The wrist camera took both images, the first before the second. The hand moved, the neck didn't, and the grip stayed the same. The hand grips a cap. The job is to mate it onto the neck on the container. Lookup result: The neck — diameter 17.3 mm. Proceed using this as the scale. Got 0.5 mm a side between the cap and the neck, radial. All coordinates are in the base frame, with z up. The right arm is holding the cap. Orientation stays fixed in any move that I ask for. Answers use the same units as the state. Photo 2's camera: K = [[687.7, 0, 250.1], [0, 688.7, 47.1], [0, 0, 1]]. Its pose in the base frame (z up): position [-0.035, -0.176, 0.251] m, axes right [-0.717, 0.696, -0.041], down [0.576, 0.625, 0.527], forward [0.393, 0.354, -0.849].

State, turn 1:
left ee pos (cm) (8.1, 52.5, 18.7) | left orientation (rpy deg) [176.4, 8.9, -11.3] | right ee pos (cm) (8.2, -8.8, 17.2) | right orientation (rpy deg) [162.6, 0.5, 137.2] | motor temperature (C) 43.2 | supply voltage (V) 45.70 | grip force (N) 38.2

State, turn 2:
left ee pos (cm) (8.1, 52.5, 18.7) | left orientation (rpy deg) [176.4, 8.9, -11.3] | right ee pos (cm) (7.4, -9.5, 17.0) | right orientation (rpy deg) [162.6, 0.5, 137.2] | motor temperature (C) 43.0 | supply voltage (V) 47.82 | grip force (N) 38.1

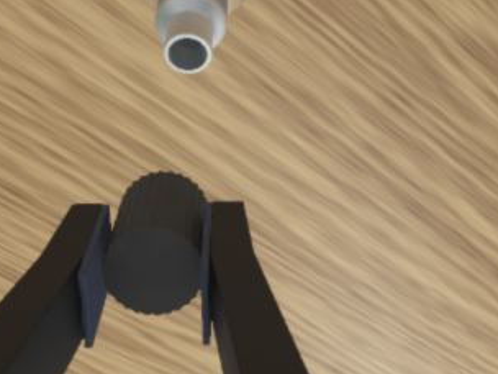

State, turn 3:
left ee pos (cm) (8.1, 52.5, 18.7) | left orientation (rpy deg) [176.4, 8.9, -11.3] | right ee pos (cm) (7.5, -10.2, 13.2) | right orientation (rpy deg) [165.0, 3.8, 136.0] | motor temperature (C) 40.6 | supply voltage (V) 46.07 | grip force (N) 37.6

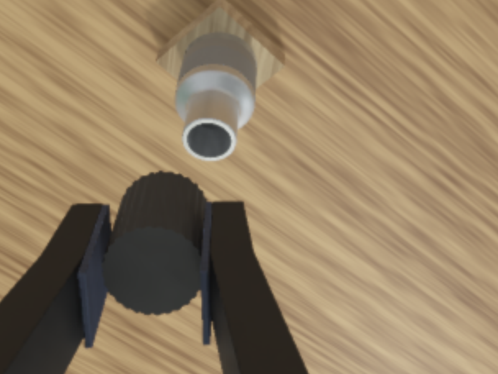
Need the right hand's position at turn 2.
(7.4, -9.5, 17.0)
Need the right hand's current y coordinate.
-10.2 cm
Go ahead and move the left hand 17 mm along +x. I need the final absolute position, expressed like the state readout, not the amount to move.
(9.8, 52.5, 18.7)
